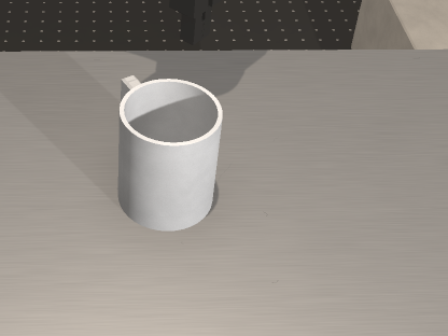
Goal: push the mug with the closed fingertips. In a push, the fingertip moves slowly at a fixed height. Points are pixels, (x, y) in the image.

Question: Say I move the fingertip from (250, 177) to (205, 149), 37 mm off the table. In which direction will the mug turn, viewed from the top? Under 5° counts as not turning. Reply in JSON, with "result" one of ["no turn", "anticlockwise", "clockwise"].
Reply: {"result": "anticlockwise"}
